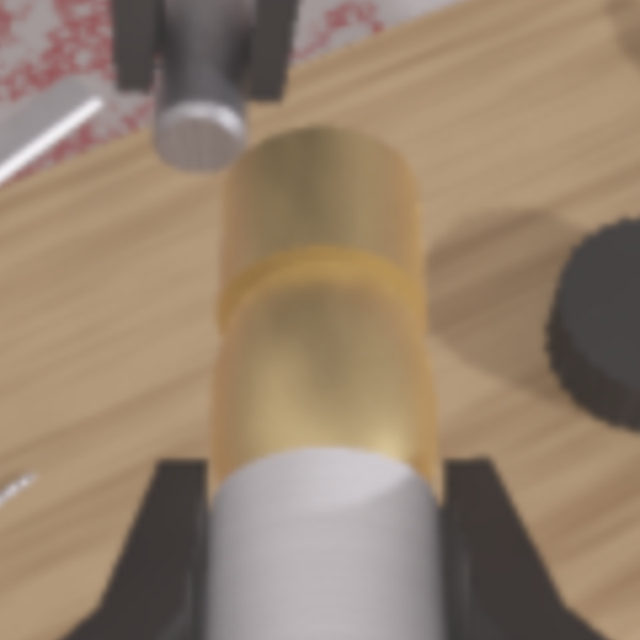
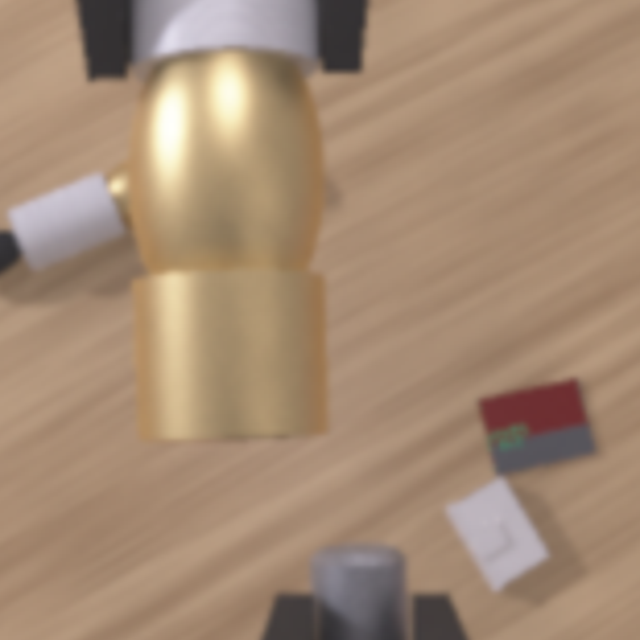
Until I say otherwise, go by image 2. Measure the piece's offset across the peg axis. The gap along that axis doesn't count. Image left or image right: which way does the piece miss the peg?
Image left
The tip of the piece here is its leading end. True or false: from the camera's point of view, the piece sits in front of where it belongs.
True
